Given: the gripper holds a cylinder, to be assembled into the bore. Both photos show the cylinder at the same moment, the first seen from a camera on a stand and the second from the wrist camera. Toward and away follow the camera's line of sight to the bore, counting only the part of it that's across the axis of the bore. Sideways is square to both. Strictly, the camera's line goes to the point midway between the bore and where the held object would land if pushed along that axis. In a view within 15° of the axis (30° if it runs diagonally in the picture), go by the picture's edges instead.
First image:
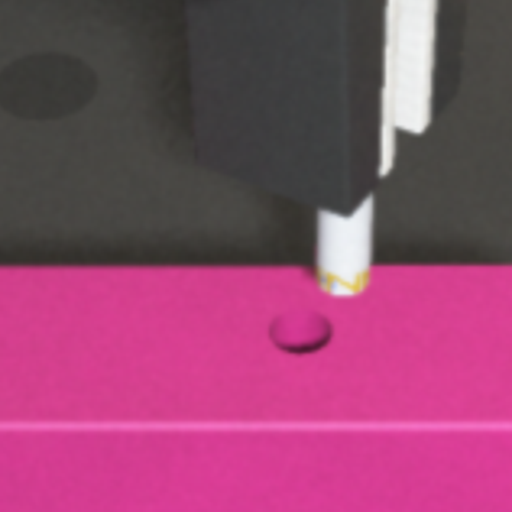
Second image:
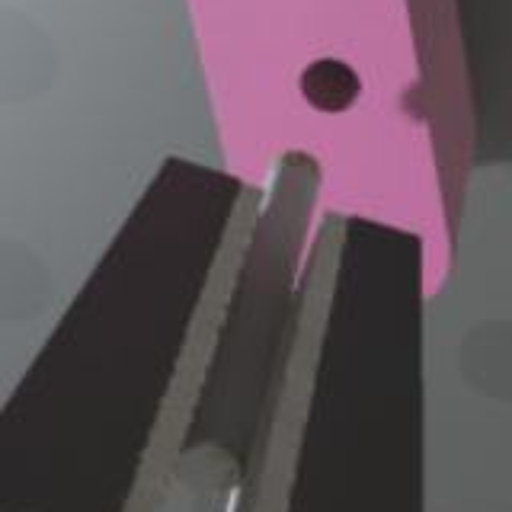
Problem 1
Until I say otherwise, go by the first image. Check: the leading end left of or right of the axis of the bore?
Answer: right
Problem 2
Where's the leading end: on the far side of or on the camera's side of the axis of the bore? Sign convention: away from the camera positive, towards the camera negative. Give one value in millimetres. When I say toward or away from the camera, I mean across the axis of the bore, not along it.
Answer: -1.8
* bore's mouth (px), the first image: (300,331)
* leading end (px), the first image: (342,279)
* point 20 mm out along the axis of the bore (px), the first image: (297,141)
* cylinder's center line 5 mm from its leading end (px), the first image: (344,230)
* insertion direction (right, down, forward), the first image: [0.06, 0.72, 0.69]
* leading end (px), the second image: (296,171)
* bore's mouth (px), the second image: (330,85)
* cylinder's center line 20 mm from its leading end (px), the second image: (245,345)
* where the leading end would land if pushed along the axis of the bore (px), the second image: (316,123)
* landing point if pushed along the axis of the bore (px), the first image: (342,347)
